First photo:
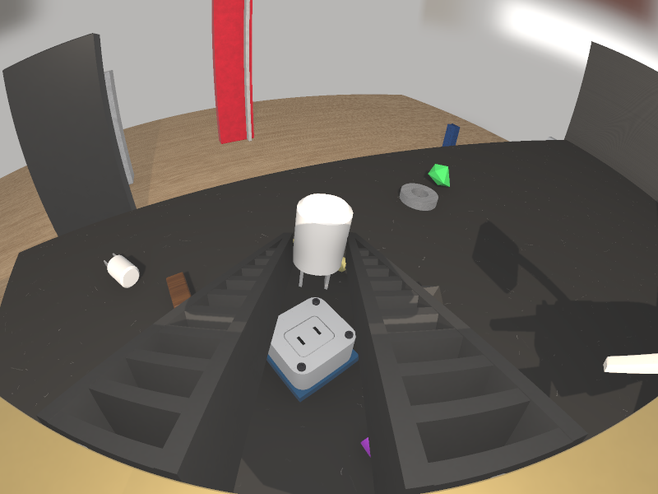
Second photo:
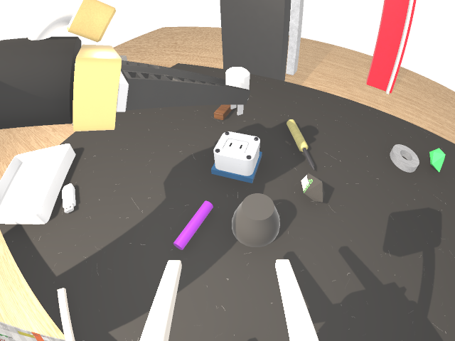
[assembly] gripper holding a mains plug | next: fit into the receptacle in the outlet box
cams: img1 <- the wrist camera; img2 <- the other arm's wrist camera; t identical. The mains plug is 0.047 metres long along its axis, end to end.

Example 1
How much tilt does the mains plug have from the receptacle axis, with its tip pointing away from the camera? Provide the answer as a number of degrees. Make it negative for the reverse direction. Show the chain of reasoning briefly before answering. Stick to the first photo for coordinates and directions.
If it were straight, the mains plug would be seen about 42° from end-on
It's seen about 42° from end-on
Its upper end leans 42 - 42 = 0°
Final answer: 0
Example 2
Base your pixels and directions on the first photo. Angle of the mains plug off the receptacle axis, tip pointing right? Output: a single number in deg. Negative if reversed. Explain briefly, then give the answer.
Tip at (313, 283)
30 mm back along its center line: (320, 238)
If it were straight, that would be at (315, 237)
The difference has a component of 5.3 px right
At about 2.3 px/mm, that's 5.3 / 2.3 = 2.3 mm
Its upper end leans asin(2.3 / 30) = 4° that way, so its tip points left
Final answer: -4
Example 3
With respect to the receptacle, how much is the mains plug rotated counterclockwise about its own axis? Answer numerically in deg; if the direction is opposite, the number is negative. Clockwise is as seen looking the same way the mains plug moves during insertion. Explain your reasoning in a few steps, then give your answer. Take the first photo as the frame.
Across its tip, its midline runs from (299, 282) to (327, 285)
Matched to the receptacle, that would run from (301, 289) to (324, 278)
So it's rolled about 40° clockwise
Final answer: -40
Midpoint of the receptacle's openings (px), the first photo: (309, 335)
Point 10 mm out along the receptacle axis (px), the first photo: (309, 326)
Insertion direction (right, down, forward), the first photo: [-0.07, 0.76, 0.65]
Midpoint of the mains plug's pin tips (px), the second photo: (236, 111)
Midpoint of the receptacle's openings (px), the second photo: (235, 145)
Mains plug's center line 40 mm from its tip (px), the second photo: (237, 77)
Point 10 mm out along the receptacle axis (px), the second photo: (235, 139)
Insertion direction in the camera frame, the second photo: [0.04, 0.68, 0.73]
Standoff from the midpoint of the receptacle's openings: 47.8 mm
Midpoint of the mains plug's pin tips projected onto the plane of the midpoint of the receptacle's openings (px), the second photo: (237, 146)
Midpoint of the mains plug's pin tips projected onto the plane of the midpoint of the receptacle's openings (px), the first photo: (311, 334)
